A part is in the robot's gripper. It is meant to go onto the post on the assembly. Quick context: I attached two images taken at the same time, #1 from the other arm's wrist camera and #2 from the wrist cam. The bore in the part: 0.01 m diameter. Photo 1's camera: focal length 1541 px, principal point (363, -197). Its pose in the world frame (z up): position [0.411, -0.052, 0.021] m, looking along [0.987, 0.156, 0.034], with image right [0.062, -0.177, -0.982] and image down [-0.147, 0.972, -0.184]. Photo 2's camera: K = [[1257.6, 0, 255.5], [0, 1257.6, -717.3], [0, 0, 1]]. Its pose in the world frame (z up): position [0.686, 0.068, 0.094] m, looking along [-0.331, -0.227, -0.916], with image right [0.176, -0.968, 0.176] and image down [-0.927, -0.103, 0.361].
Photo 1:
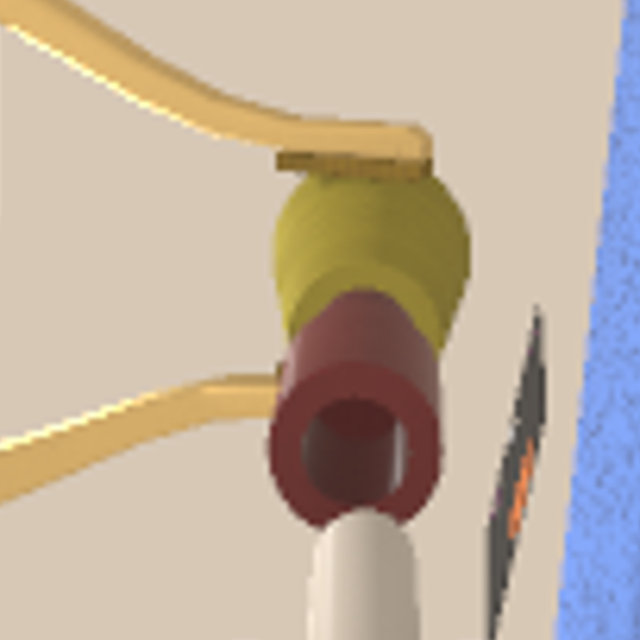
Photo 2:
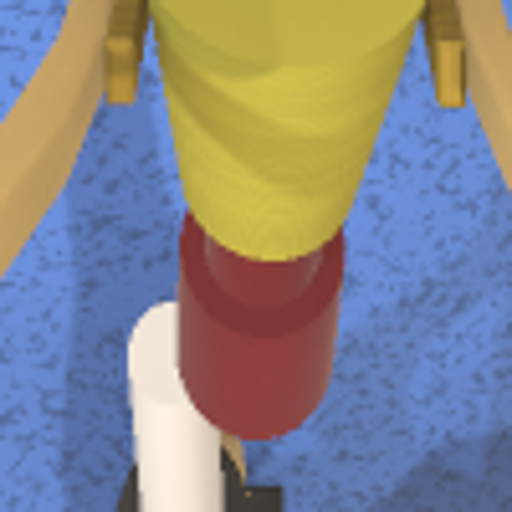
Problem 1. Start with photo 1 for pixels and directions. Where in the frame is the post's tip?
(364, 563)

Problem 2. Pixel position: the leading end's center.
(355, 451)

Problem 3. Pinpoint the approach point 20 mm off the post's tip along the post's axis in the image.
(366, 475)

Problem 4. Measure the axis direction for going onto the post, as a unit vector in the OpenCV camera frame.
[-0.01, -0.04, -1.00]

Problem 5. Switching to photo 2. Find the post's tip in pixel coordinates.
(171, 351)

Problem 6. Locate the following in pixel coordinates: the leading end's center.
(254, 345)

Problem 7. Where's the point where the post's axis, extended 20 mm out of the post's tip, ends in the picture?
(163, 230)

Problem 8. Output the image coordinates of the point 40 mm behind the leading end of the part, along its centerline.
(275, 73)

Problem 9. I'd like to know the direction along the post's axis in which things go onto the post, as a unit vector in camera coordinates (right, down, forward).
[0.01, 0.92, 0.39]

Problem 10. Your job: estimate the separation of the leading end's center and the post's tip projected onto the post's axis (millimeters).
2.8 mm

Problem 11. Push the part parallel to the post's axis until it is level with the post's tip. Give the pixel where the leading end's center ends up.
(255, 361)

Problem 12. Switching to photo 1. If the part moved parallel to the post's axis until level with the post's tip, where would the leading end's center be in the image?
(354, 463)

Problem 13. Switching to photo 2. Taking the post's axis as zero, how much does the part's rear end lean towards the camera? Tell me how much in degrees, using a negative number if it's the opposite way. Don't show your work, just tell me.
-1

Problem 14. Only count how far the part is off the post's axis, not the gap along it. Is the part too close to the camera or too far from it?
Too close

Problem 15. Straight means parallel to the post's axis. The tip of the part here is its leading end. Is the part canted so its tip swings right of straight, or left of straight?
Left

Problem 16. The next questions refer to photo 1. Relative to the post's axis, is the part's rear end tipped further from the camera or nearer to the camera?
nearer

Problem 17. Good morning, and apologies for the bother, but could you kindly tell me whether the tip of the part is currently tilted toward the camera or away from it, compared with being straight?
Away
